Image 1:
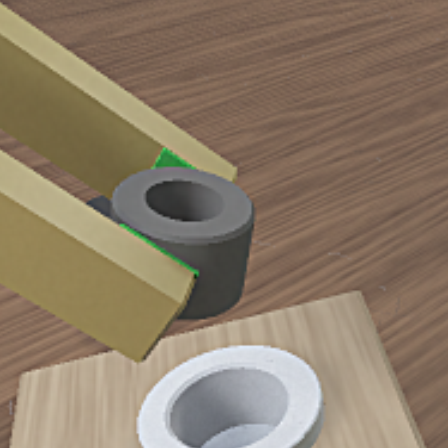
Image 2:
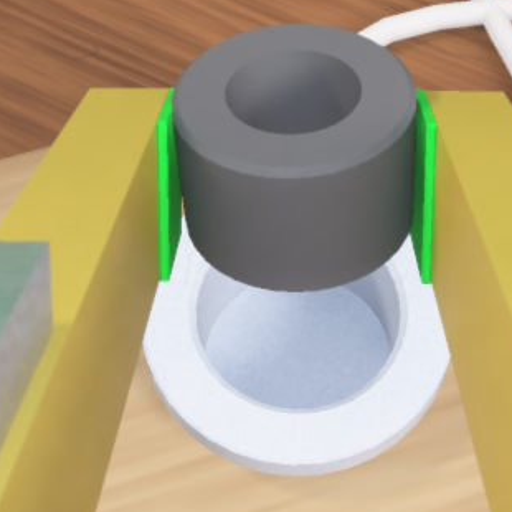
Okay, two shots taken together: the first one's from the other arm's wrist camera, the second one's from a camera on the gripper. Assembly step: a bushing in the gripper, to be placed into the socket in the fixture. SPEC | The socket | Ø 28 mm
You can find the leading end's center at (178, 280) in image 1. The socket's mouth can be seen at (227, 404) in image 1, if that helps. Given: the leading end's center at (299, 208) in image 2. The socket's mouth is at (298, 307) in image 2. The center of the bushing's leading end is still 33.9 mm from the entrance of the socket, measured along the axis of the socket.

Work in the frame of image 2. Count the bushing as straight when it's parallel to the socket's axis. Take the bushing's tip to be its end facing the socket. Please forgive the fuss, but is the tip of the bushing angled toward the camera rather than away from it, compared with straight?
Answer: Yes

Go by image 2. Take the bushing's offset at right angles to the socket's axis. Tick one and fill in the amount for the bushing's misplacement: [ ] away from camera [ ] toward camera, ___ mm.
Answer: Toward camera, 2.3 mm

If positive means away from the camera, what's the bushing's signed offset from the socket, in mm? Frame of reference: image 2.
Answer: -2.3 mm
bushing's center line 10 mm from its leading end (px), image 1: (182, 234)
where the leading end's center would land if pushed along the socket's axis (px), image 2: (298, 323)
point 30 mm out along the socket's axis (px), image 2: (299, 205)
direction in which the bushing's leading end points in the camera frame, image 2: [0.03, 0.77, 0.64]
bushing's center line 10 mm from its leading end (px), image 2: (296, 140)
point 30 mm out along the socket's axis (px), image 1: (194, 295)
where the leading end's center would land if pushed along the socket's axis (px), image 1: (217, 404)

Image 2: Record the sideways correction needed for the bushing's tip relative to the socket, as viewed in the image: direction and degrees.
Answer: Left, 2.9°

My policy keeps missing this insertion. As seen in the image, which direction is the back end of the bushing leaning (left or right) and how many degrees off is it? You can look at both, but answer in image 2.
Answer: Left, 2.9 degrees

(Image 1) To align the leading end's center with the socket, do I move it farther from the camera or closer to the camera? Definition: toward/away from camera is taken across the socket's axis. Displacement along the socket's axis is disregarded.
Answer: closer

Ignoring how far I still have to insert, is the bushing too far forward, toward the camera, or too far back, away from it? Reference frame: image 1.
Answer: It's too far back.
